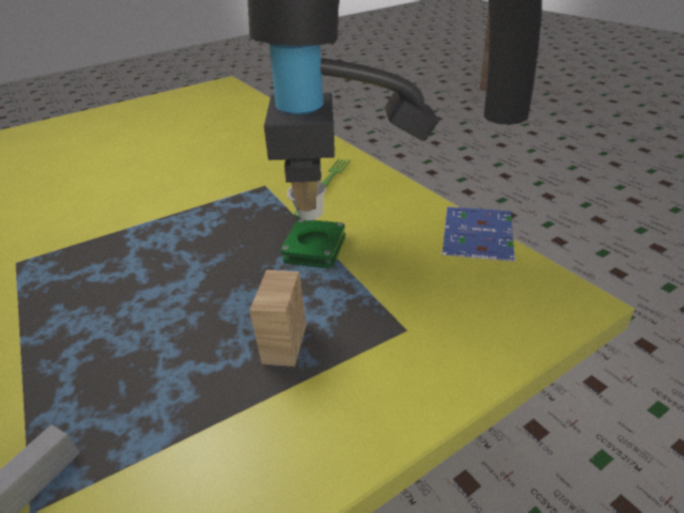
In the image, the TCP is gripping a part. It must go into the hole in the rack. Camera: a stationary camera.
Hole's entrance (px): (312, 236)
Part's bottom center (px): (311, 213)
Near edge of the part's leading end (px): (312, 219)
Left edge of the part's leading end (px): (299, 215)
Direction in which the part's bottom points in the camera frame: [0.14, 0.78, 0.61]
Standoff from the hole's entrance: 2.9 cm
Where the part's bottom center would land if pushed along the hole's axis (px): (313, 236)

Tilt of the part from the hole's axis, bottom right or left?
Right

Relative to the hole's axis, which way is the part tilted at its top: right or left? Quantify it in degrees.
Left, 5°

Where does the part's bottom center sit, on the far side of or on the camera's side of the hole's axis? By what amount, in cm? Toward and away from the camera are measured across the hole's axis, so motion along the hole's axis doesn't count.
Far side, 0.1 cm
